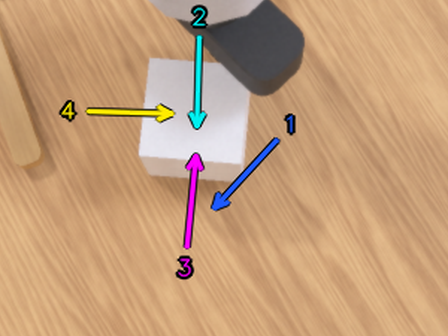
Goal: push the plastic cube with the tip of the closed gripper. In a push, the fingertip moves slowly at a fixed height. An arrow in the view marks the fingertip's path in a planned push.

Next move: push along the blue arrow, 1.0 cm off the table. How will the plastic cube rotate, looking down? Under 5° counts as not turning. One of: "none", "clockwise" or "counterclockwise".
clockwise
